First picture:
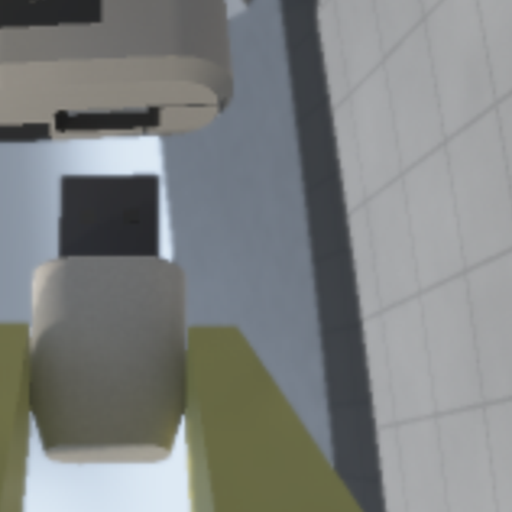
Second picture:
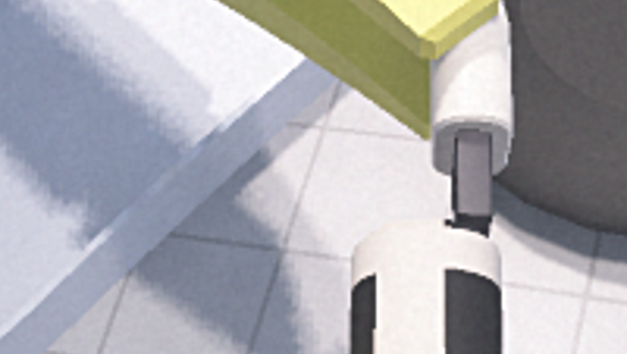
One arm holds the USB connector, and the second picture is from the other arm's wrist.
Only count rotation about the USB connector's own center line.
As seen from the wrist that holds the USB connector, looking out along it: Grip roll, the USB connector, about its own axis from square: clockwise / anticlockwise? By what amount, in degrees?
3 deg anticlockwise
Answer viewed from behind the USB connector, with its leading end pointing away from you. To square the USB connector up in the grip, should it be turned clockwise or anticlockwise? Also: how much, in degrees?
3 deg clockwise
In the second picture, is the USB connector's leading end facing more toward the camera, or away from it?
toward
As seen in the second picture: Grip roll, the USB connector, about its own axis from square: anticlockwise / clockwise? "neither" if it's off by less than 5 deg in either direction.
neither
